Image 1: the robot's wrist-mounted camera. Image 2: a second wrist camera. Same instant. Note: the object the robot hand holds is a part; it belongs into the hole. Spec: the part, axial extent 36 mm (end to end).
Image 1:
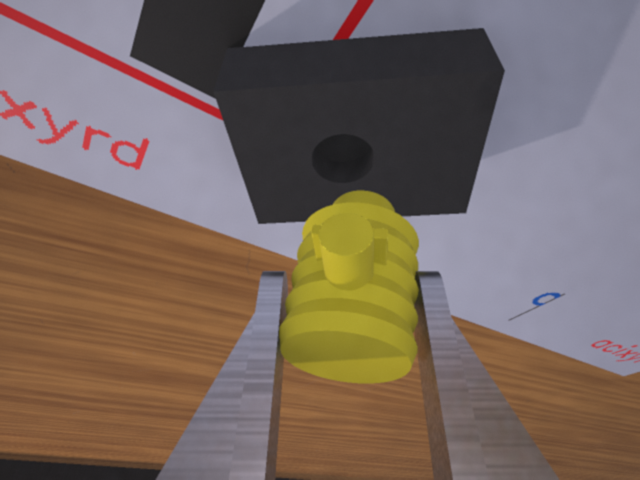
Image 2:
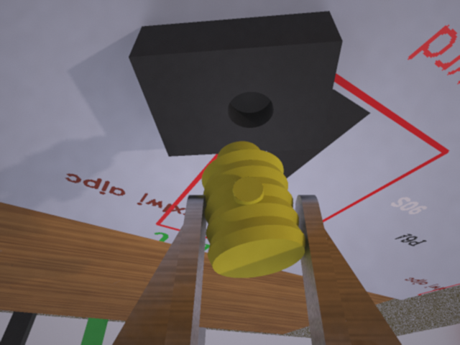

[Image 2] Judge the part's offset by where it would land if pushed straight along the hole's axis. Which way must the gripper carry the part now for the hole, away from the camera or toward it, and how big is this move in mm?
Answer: Toward the camera, 2 mm.

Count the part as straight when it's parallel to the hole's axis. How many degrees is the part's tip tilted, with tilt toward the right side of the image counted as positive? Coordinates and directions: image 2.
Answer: -8.1°

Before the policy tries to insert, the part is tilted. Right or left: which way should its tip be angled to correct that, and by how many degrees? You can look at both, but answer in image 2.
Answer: Right, 8.1 degrees

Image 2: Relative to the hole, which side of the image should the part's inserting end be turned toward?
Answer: Right

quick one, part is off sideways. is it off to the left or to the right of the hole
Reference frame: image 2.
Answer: to the left
